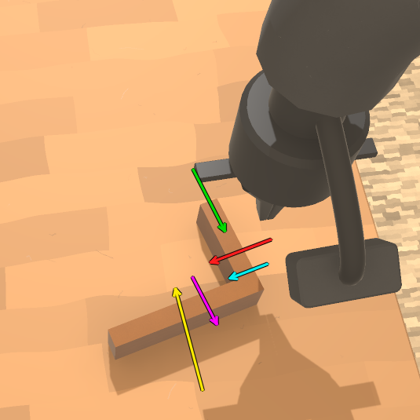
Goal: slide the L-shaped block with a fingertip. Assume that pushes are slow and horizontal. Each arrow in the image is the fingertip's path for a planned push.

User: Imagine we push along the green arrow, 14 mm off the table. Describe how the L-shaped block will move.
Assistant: It slides, and turns clockwise by about 10° (seen from above).
